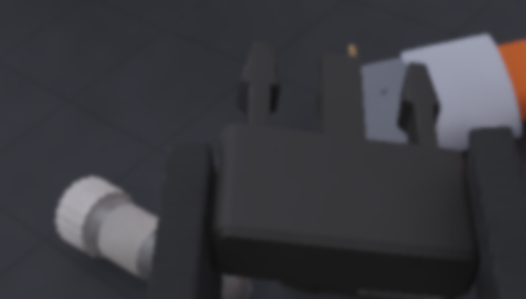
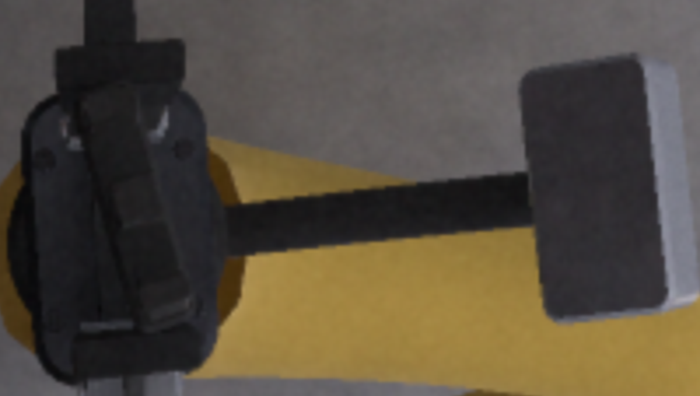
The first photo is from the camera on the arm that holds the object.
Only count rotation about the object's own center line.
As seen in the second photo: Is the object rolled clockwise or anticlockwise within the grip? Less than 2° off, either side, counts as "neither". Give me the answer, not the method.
anticlockwise
